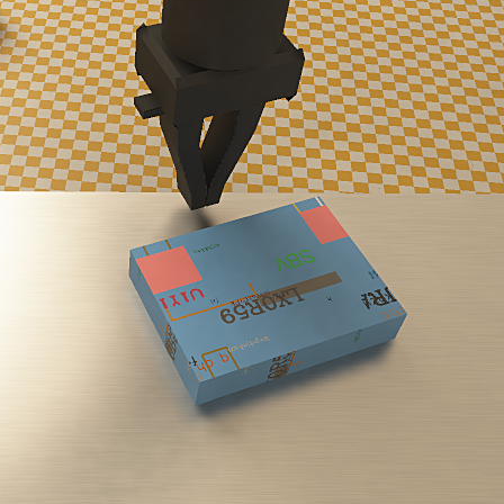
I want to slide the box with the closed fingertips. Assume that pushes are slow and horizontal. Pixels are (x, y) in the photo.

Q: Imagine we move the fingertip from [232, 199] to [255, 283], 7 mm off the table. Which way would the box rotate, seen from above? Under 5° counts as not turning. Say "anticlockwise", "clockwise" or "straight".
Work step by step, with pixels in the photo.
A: In the photo, it goes mostly down.
The center of mass is at [261, 293]. Projected to the push's height, it's at [259, 298].
The push's line passes through the center of mass.
Pushing down, through the center of mass, slides it with almost no turn.
Answer: straight
